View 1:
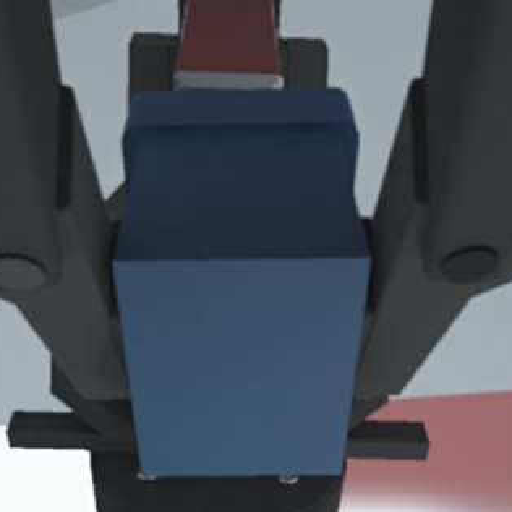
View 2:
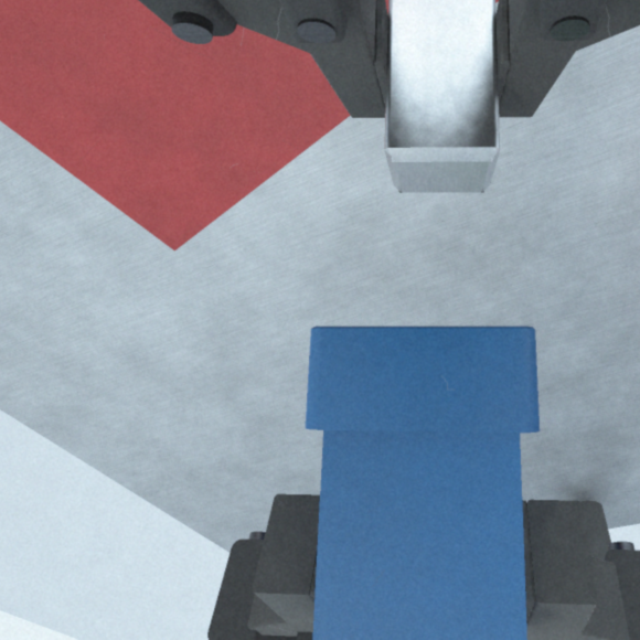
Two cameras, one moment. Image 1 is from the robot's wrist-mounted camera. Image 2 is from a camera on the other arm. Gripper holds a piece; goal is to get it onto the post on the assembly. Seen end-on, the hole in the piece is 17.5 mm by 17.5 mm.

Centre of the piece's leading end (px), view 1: (239, 204)
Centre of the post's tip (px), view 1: (226, 137)
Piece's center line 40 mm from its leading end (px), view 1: (241, 364)
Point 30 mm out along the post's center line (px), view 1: (225, 219)
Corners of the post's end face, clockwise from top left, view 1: (180, 83), (276, 86), (268, 187), (181, 184)
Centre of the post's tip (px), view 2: (441, 178)
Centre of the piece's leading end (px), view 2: (428, 332)
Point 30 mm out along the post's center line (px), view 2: (442, 367)
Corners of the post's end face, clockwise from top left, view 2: (391, 160), (492, 160), (484, 193), (399, 193)
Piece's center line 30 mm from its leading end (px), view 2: (427, 553)
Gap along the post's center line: 25 mm
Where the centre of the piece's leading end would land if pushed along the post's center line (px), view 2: (429, 178)
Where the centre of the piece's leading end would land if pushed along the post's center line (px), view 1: (239, 138)
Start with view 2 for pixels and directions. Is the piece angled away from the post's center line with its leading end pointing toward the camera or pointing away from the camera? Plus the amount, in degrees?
0°
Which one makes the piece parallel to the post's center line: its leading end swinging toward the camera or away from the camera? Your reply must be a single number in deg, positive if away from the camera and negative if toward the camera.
0
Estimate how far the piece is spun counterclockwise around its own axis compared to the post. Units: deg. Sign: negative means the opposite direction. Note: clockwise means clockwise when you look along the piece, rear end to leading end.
3
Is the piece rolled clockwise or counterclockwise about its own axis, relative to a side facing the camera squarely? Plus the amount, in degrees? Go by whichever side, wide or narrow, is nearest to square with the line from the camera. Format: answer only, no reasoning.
Counterclockwise, 4°
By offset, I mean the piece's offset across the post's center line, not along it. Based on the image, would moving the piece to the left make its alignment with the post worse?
Yes
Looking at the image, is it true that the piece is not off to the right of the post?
Yes
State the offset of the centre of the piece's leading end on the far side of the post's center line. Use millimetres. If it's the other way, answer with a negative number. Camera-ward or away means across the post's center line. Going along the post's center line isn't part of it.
0
